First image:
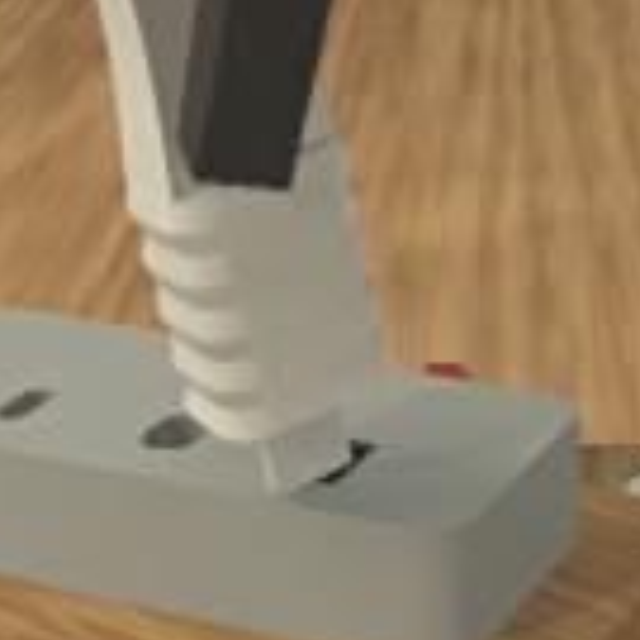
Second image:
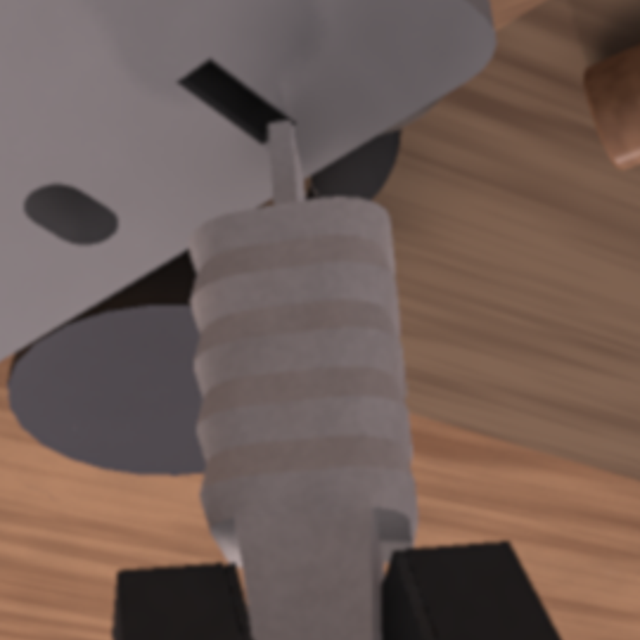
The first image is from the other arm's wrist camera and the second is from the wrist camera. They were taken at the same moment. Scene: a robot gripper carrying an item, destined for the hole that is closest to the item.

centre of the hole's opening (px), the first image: (340, 461)
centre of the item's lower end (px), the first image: (311, 476)
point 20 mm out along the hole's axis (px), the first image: (335, 311)
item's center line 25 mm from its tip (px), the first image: (266, 294)
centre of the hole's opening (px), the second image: (237, 102)
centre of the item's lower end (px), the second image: (285, 148)
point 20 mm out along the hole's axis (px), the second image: (242, 259)
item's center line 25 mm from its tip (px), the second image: (301, 370)
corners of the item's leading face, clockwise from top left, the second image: (268, 124), (290, 120), (301, 171), (281, 174)
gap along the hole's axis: 0.1 cm
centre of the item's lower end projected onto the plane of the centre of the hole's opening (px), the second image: (285, 139)
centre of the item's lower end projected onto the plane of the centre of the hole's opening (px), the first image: (312, 484)

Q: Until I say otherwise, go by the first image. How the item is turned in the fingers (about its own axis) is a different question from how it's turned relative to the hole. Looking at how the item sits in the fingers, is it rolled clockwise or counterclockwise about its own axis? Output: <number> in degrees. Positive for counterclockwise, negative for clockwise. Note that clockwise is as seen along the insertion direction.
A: 19

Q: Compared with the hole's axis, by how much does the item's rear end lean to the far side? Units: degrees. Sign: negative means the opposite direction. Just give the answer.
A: -5

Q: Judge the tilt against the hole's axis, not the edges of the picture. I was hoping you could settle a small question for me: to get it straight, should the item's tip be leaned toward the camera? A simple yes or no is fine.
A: Yes

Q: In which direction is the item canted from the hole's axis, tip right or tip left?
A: right

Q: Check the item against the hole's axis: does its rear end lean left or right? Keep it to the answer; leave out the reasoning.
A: left

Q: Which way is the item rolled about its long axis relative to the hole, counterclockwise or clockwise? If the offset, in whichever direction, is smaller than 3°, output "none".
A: clockwise

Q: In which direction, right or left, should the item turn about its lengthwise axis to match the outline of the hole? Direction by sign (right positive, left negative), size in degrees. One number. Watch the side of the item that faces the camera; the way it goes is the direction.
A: 32

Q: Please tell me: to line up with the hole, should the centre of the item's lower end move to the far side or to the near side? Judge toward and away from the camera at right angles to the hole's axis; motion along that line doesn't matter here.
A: far side

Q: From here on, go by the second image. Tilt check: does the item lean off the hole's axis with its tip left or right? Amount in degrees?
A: 1° left

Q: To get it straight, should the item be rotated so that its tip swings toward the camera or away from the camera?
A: Away from the camera
